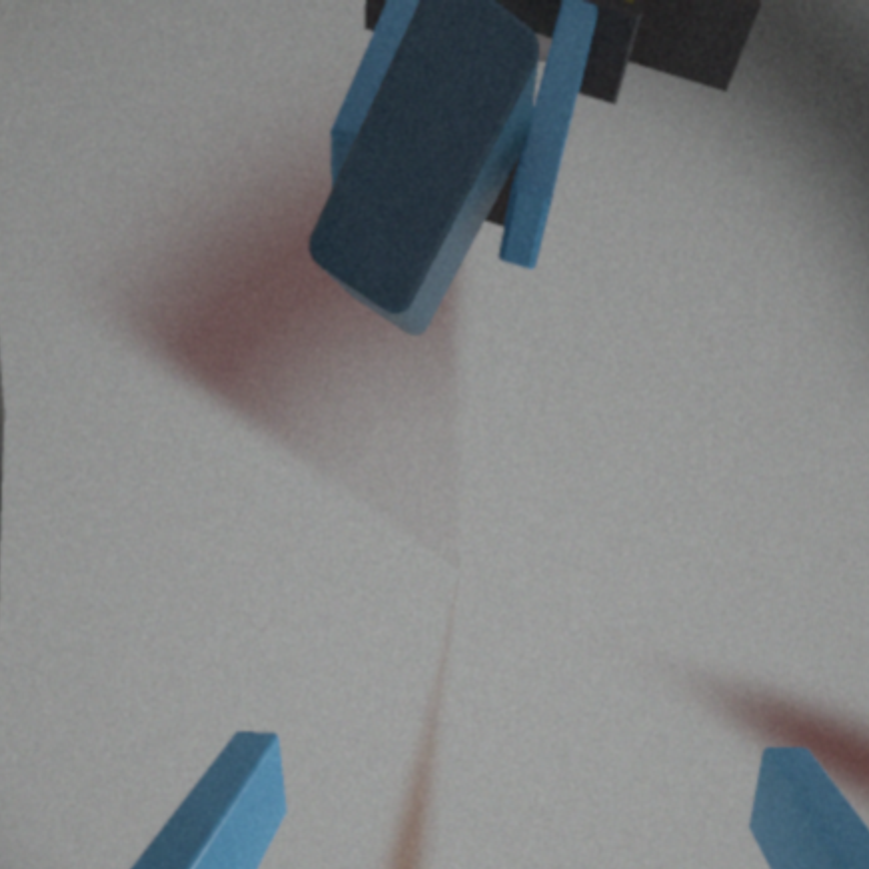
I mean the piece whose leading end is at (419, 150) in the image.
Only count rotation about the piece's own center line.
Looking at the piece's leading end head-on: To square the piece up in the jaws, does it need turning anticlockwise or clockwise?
anticlockwise
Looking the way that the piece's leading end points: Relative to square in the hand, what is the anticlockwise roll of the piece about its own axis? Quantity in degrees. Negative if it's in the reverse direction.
17
